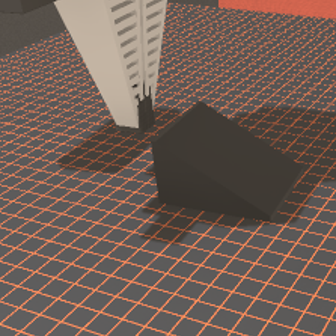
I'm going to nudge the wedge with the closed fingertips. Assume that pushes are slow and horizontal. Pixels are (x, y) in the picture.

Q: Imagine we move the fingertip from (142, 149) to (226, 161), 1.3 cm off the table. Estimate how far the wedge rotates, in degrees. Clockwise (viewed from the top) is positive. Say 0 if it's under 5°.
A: 0
